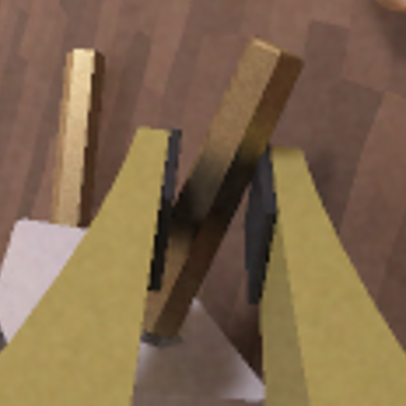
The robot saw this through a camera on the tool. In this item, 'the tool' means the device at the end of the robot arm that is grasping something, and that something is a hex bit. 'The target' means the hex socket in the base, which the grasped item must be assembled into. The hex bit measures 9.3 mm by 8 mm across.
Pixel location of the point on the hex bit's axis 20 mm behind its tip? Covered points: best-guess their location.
[204, 208]
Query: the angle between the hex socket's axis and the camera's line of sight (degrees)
64
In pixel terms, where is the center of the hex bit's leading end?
[149, 325]
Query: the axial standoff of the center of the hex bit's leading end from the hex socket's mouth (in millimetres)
0.6
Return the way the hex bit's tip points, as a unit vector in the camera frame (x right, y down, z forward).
[-0.40, 0.92, 0.02]
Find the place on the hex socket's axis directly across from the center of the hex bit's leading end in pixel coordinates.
[148, 324]
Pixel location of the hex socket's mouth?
[147, 328]
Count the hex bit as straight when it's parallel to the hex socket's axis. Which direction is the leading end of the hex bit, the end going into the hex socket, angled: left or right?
left
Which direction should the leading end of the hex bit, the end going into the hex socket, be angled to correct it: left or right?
right
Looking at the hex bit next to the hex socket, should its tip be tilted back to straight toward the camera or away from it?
Its tip should be tilted back away from the camera.
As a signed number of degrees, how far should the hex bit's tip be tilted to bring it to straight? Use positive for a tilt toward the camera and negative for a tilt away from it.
-4°
